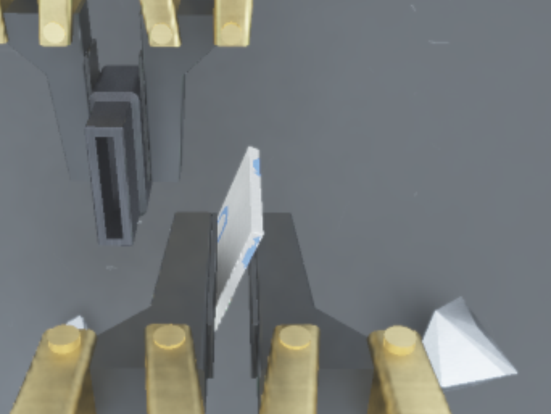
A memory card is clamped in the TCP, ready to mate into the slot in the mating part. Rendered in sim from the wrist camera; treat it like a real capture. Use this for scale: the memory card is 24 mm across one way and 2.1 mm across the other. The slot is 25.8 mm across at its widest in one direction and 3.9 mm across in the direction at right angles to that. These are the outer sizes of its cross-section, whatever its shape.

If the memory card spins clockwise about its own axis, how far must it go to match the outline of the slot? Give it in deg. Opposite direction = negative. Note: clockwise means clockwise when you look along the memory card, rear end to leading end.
-21

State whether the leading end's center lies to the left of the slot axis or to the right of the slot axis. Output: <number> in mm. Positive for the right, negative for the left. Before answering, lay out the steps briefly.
Leading end at (232, 194), slot at (109, 190)
Gap along the axis ≈ 4.0 mm
Pushed straight in, it lands at (232, 185)
Its miss has a component of 120.7 px to the right
Scale that way ≈ 4.58 px/mm
Offset = 120.7 / 4.58 = 26.4 mm
Answer: 26.4

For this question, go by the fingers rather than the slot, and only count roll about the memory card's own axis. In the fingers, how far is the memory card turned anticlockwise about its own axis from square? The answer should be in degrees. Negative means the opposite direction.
-21

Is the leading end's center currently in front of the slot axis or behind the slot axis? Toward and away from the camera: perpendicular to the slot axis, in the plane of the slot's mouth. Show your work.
Leading end at (232, 194), slot at (109, 190)
Gap along the axis ≈ 4.0 mm
Pushed straight in, it lands at (232, 185)
Its miss has a component of 24.1 px toward the viewer
Scale that way ≈ 3.95 px/mm
Offset = 24.1 / 3.95 = 6.1 mm
Answer: In front

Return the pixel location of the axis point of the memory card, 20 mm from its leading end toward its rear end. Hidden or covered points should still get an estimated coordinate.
(232, 247)
